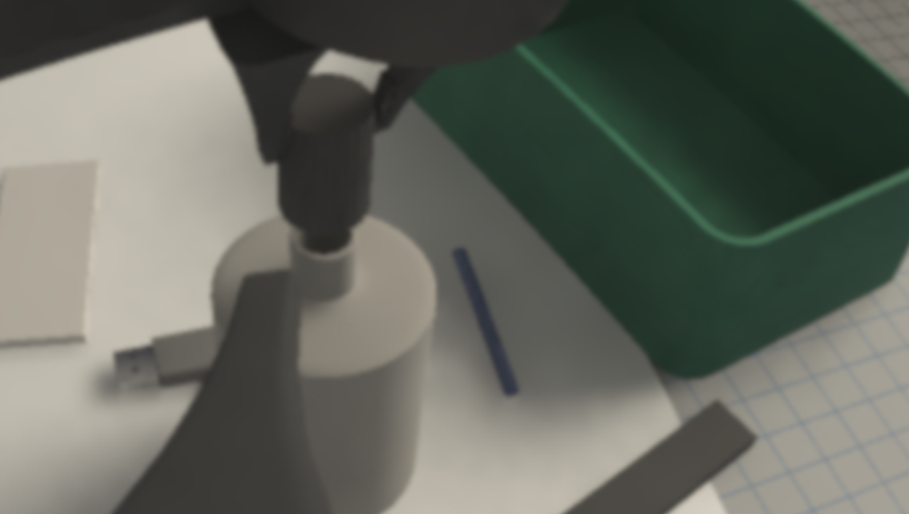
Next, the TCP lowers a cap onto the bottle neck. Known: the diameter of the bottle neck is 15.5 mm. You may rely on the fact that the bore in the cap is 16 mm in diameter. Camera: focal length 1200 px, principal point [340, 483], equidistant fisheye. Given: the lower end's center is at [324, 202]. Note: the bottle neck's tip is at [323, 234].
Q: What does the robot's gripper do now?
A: It's lined up and straight, so push it straight on.
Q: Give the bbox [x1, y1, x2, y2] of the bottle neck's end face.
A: [289, 210, 358, 259]
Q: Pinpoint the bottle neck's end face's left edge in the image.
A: [289, 234]
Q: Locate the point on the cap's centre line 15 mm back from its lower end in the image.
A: [324, 151]
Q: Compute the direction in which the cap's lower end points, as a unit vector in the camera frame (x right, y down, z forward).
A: [-0.02, 0.54, 0.84]
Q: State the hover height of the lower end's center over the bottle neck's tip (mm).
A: 10
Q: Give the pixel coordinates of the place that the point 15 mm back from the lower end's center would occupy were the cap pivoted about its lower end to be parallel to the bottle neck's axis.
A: [324, 151]
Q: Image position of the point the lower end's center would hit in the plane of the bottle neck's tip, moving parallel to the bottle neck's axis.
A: [323, 235]
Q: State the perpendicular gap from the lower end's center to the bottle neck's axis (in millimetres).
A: 0
